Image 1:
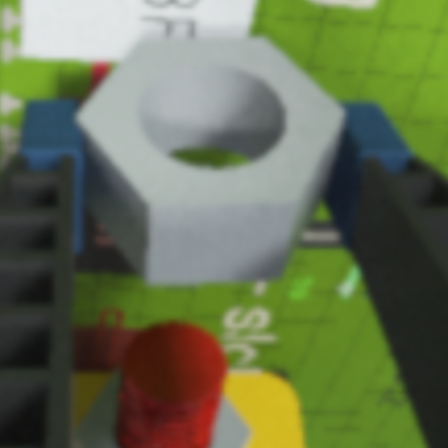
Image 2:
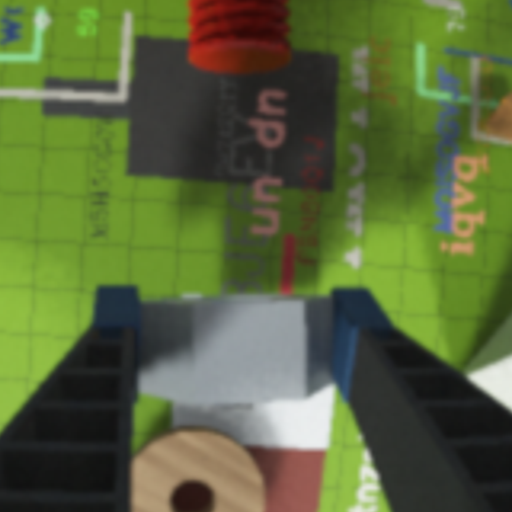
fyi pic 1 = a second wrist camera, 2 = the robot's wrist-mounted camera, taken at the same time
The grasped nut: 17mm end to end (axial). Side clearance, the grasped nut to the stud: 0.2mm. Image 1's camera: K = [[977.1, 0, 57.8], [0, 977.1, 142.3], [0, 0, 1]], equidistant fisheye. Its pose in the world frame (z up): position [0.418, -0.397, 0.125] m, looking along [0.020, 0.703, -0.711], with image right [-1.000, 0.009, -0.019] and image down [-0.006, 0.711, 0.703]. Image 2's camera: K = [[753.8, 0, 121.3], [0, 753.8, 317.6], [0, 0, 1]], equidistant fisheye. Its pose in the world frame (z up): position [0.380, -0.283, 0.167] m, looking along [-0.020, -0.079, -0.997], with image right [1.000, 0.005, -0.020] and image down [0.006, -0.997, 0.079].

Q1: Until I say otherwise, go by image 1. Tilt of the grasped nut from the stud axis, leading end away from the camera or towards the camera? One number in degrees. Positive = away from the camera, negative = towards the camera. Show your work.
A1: Leading end at (204, 196)
10 mm back along its center line: (209, 149)
If it were straight, that would be at (211, 148)
The difference has a component of 1.4 px towards the camera
At about 4.99 px/mm, that's 1.4 / 4.99 = 0.3 mm
Its rear end leans asin(0.3 / 10) = 2° that way, so its leading end points away from the camera
=> +2

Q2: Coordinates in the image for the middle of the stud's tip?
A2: (175, 361)

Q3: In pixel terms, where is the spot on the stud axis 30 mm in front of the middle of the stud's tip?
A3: (191, 259)

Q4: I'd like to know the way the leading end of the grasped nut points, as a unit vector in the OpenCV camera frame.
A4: [0.05, 0.69, 0.72]

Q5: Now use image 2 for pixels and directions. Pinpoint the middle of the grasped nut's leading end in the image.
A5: (236, 297)

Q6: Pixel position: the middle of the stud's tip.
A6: (240, 61)

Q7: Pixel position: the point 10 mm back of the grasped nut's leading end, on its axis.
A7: (237, 351)

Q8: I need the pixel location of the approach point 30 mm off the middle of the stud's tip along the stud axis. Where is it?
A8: (241, 220)

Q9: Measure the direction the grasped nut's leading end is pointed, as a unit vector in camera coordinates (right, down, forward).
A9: [-0.03, -1.00, -0.06]

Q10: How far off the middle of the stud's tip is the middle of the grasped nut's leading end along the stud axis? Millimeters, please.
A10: 44.2 mm

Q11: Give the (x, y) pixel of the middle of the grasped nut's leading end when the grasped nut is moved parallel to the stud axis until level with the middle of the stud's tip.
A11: (236, 62)

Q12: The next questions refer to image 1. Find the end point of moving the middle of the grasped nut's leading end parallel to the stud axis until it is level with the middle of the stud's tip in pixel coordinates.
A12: (179, 358)
